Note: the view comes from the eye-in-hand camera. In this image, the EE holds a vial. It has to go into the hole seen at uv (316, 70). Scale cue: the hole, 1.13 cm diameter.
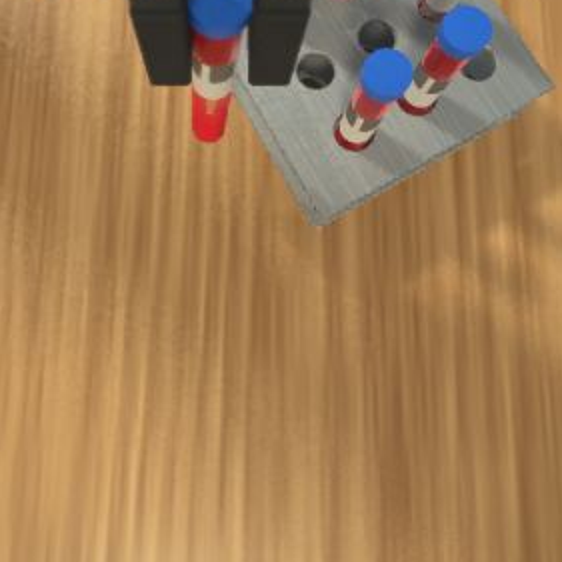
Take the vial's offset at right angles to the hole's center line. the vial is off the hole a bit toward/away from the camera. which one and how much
toward, 23.1 mm
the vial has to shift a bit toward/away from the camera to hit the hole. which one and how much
away, 23.1 mm
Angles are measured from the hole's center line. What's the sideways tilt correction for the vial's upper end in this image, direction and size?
Left, 3.1°
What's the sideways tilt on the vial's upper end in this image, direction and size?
Right, 3.1°
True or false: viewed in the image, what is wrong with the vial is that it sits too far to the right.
False
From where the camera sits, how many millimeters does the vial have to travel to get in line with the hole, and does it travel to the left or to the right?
28.9 mm, to the right
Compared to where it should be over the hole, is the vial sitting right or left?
left
